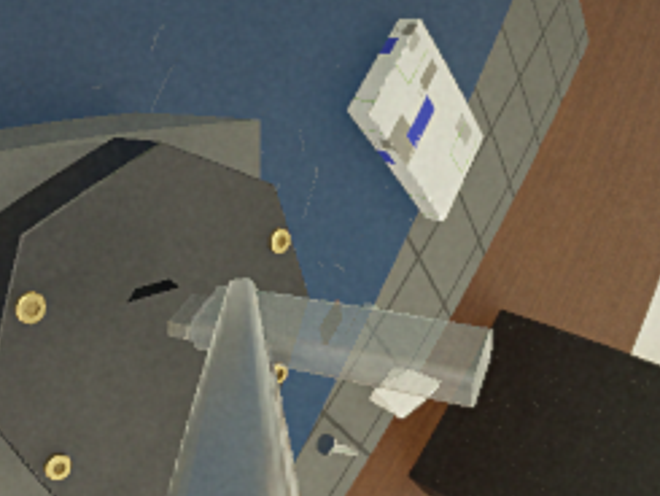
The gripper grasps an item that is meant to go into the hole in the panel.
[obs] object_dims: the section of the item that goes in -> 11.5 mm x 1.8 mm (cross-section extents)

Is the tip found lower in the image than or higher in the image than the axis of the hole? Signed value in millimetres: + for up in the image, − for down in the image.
-1.6

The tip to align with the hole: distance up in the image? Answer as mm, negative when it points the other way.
+1.6

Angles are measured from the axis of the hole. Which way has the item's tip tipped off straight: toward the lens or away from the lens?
Toward the lens, by 12.9°.

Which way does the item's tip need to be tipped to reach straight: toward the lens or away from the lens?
Away from the lens, by 12.9°.

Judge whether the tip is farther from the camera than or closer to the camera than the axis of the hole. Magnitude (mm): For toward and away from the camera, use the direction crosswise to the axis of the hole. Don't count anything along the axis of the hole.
2.4 mm closer

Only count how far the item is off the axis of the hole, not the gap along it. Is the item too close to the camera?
Yes.

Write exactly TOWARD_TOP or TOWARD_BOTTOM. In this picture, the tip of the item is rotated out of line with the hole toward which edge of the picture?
TOWARD_BOTTOM

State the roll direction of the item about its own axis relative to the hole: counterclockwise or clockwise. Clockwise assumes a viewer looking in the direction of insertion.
Counterclockwise

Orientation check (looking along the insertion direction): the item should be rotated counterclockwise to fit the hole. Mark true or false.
False

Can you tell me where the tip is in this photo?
(181, 311)

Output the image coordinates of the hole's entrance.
(153, 289)

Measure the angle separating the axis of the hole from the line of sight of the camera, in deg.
37.3

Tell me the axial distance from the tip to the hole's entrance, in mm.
13.6

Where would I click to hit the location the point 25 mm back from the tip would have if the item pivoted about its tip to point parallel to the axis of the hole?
(277, 355)

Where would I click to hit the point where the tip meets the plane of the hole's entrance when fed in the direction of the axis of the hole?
(141, 292)
